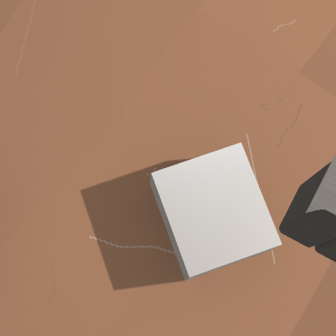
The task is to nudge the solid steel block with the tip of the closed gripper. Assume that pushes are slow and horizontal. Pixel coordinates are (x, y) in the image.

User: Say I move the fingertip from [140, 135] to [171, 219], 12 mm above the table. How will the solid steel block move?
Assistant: It slides, and turns counterclockwise by about 35° (seen from above).
